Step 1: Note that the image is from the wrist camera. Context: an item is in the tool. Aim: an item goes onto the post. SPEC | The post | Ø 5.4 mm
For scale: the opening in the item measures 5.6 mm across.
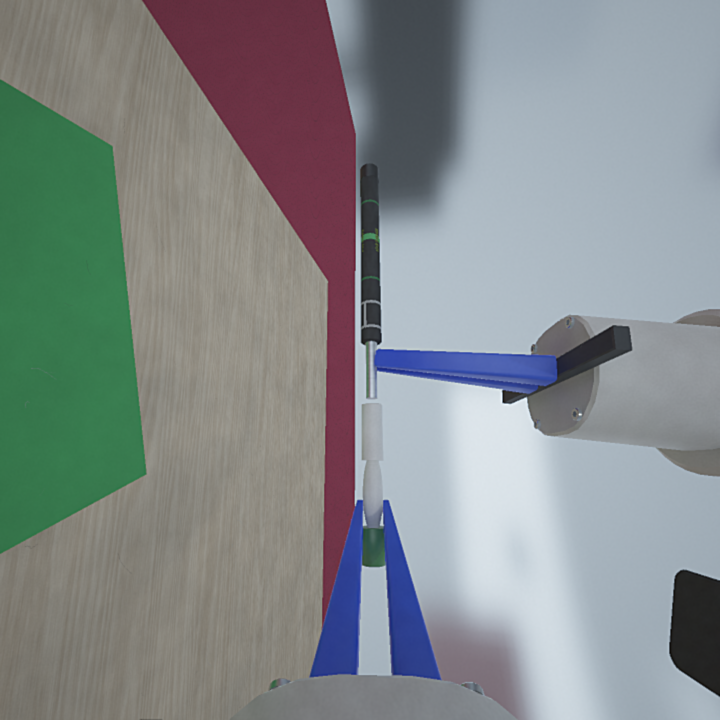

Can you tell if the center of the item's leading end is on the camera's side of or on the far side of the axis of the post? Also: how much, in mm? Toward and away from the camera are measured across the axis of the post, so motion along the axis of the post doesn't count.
Can't tell exactly from this view: probably between 5.0 mm to the camera's side and 6.0 mm to the far side. I'd look again from closer, or from another side.
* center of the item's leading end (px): (371, 404)
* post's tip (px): (371, 398)
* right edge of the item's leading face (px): (382, 404)
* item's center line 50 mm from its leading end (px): (373, 524)
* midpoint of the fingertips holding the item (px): (373, 506)
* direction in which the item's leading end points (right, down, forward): [0.00, -0.95, 0.30]
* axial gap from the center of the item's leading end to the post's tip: 2.8 mm
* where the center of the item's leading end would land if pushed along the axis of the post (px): (371, 398)
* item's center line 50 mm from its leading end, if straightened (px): (373, 524)
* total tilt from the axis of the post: 0°
